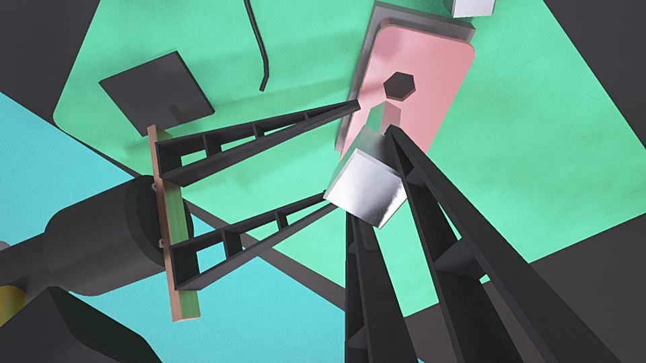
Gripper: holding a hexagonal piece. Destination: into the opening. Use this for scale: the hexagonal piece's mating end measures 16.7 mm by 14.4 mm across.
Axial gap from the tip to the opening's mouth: 37 mm

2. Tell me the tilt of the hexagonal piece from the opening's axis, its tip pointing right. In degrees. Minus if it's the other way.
+7.2

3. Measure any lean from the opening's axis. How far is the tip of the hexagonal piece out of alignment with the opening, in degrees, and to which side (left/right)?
7.2 degrees, right
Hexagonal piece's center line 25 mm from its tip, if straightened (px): [390, 147]
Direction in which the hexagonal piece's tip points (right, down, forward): [0.23, -0.52, 0.82]

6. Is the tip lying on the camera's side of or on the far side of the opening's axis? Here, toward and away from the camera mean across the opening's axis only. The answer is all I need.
Camera's side

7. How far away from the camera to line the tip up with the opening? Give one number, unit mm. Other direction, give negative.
+6

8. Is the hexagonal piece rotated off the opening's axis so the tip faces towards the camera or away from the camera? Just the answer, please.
Away

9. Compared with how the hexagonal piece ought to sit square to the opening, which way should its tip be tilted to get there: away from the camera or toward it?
Toward it
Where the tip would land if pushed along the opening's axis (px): [380, 82]
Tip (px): [385, 117]

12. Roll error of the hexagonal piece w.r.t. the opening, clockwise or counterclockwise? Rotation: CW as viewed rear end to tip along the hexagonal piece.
Clockwise

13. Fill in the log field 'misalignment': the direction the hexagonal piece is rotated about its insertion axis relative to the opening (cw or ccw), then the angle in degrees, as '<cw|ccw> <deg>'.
cw 14.2
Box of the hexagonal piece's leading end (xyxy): [370, 101, 401, 132]
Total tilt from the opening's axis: 13.3°
